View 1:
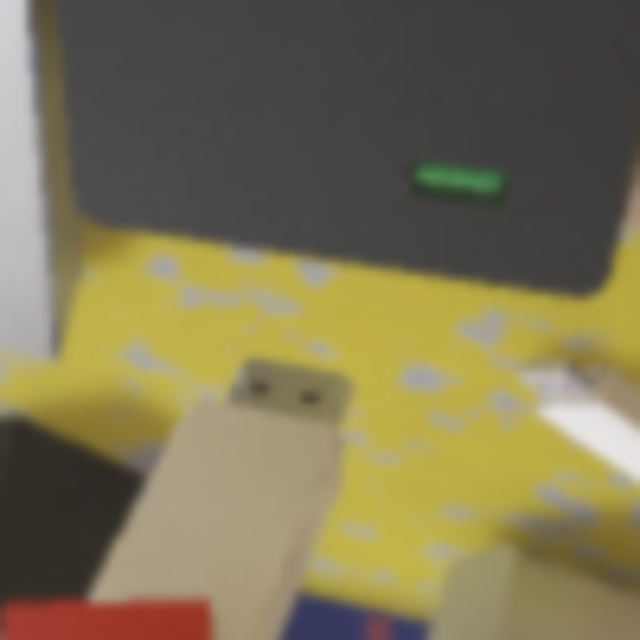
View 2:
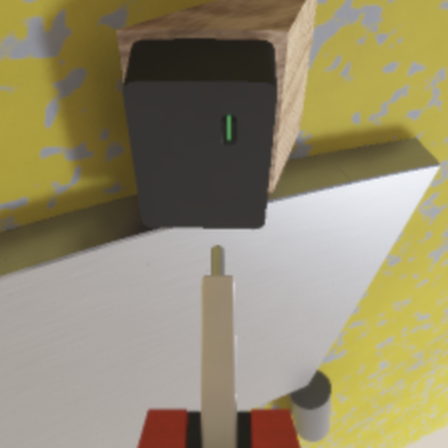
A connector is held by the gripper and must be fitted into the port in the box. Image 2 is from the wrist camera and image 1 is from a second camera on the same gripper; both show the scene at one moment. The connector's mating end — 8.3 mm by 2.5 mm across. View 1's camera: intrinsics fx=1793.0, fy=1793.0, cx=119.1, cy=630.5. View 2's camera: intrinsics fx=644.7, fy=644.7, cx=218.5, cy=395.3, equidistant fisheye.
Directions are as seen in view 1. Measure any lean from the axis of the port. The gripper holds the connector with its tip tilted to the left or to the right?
The tip is tilted to the right.
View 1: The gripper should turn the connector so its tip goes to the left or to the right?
So the tip goes to the left.
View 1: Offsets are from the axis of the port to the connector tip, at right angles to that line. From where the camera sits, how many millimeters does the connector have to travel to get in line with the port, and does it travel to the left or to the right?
5.9 mm, to the right
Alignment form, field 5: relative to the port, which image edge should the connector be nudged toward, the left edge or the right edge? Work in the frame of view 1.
Right edge
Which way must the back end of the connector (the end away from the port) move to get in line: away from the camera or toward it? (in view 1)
Toward it
